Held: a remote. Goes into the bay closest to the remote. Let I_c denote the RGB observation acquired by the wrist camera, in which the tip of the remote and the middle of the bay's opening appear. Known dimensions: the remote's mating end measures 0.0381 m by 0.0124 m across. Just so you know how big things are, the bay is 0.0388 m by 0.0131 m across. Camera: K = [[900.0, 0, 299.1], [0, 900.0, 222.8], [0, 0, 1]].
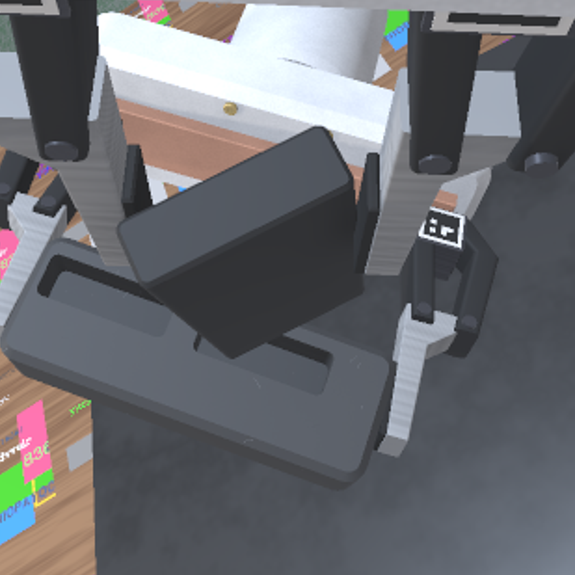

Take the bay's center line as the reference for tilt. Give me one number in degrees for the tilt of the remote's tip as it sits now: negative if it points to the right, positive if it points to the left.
-10°

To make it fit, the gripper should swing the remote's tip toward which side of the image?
Left

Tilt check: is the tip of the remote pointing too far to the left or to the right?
right

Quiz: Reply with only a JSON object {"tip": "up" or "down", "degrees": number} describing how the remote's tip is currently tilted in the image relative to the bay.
{"tip": "up", "degrees": 6}

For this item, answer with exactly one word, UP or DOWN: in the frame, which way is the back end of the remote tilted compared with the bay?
DOWN

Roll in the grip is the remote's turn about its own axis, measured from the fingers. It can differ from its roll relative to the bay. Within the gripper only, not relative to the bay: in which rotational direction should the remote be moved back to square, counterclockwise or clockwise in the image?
Clockwise

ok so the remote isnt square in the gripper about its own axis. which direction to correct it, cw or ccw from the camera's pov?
cw

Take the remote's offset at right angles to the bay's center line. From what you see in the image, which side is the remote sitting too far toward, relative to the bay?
The right

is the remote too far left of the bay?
no

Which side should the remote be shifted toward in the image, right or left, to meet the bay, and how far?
Left, 4.3 mm

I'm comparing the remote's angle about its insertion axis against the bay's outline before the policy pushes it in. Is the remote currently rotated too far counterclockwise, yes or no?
Yes.

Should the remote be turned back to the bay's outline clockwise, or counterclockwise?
clockwise

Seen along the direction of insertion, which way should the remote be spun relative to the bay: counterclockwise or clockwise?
It should be spun clockwise.

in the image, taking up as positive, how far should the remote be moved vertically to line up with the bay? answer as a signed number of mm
-3.4 mm

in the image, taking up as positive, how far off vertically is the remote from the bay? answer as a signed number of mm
+3.4 mm
